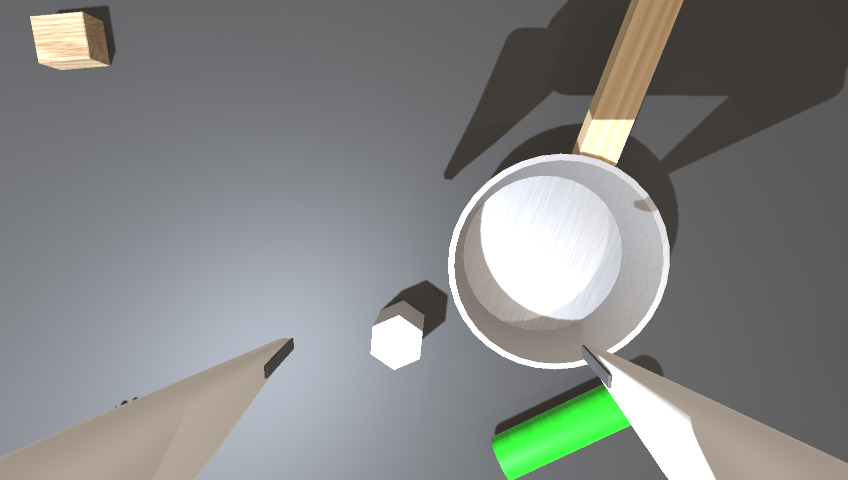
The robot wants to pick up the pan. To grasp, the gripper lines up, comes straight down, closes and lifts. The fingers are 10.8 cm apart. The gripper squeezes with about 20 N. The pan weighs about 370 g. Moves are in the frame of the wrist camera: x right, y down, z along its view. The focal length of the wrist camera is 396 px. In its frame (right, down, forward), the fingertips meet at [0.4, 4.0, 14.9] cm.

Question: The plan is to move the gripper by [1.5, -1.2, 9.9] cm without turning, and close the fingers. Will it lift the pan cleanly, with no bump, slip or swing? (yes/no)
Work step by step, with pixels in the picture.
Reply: Open fingertips: [369, 283] and [541, 286]
Their height above the table: 2.2 cm
Way in: clear.
The fingers overlap it by 1.6 cm from their tips.
Width at the pads: 0.8 cm
Once gripped, the pads press on it about 20° from head-on.
Weight: about 370 g
Center of mass: [550, 245], 6.5 cm horizontally from the middle of where it's gripped
That's more twist than the pads can resist.
Answer: no
